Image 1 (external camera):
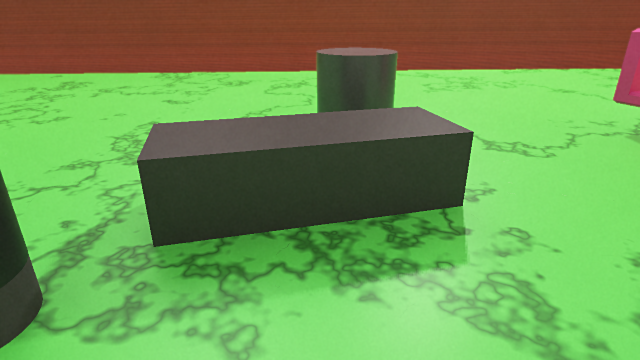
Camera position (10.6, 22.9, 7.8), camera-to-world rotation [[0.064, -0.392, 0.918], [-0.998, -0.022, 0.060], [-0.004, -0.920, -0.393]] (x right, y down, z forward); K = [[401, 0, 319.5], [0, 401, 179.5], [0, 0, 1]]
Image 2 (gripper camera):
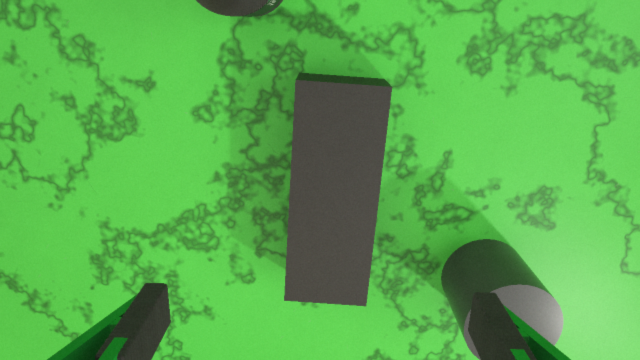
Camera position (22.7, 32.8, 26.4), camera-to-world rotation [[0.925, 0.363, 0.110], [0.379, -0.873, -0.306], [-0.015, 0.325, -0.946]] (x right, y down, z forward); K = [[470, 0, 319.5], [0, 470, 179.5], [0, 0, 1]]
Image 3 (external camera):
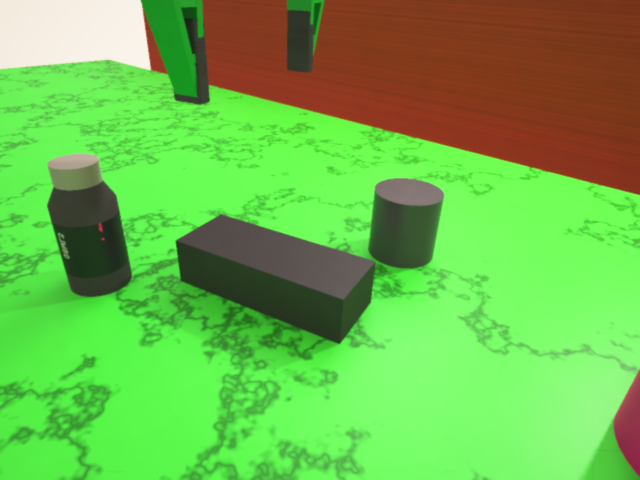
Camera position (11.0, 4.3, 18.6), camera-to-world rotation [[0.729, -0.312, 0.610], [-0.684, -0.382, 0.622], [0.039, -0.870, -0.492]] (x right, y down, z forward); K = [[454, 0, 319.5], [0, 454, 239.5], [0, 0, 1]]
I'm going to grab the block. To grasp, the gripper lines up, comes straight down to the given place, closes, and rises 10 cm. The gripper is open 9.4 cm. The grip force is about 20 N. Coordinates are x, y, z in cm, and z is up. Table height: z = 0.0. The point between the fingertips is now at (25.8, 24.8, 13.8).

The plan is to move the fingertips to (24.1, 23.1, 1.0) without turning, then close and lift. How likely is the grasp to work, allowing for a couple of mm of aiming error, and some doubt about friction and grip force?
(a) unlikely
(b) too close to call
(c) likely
a

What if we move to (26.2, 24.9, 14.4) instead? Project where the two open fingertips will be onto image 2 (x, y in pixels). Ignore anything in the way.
(177, 318) and (489, 327)
